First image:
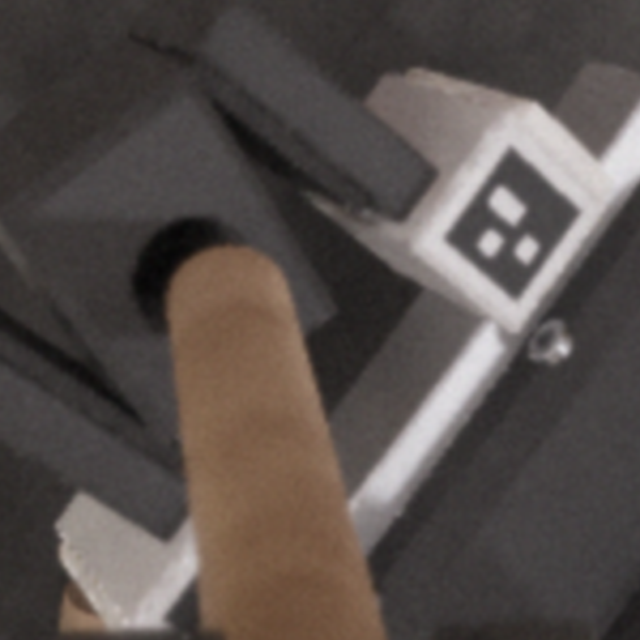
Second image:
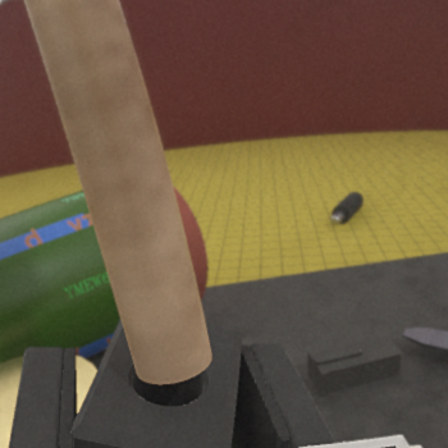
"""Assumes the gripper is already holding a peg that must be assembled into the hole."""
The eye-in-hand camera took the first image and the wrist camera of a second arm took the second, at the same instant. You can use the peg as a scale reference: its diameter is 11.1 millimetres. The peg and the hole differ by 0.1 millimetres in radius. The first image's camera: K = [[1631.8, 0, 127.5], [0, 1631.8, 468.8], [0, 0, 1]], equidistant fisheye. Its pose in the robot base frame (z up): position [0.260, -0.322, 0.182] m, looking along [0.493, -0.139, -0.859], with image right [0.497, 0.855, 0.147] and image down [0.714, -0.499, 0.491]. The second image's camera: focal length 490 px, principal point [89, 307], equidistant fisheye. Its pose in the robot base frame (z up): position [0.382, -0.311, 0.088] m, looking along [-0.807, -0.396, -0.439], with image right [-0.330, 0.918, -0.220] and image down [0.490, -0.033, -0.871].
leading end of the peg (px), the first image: [228, 302]
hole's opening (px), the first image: [191, 276]
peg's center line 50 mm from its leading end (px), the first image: [287, 604]
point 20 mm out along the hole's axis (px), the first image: [284, 349]
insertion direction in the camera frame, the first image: [-0.35, -0.40, 0.85]
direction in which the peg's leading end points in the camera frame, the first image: [-0.02, -0.48, 0.88]
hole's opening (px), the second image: [168, 377]
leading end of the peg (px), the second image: [173, 362]
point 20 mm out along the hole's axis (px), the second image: [178, 260]
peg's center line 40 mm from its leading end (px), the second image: [95, 76]
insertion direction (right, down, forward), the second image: [0.03, 0.83, 0.55]
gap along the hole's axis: 4.7 mm
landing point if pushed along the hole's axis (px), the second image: [171, 387]
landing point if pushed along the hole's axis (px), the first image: [208, 287]
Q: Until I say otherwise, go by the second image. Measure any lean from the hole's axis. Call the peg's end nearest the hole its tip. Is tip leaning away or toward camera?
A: toward
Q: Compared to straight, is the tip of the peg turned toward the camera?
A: Yes
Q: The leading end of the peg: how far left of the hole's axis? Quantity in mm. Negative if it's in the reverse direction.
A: -0.6
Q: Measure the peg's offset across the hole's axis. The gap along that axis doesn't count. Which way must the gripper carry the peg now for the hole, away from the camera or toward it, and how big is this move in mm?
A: Away from the camera, 2.0 mm.
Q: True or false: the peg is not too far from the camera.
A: True
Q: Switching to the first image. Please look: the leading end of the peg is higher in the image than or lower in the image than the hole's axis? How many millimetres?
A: lower, 1.2 mm
